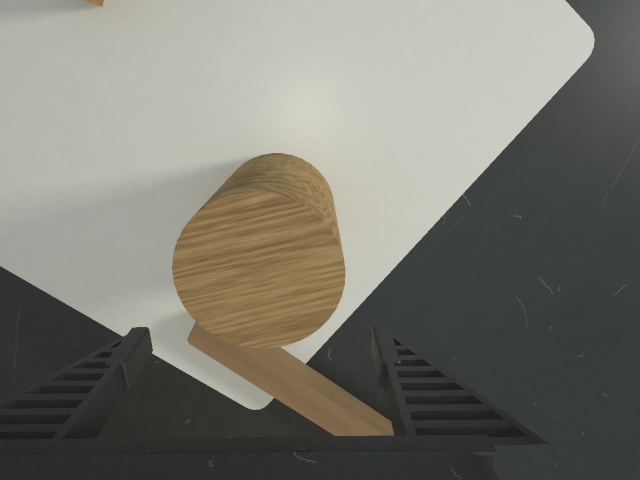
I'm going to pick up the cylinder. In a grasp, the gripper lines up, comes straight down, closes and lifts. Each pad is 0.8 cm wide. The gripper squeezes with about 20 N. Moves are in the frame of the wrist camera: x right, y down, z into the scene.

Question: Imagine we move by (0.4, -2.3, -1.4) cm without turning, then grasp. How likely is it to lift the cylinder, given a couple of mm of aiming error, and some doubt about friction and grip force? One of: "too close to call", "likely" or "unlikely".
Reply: too close to call

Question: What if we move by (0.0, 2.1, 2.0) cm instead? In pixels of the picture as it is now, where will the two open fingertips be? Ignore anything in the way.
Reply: (171, 376) and (365, 374)

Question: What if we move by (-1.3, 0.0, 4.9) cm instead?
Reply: (166, 315) and (334, 314)
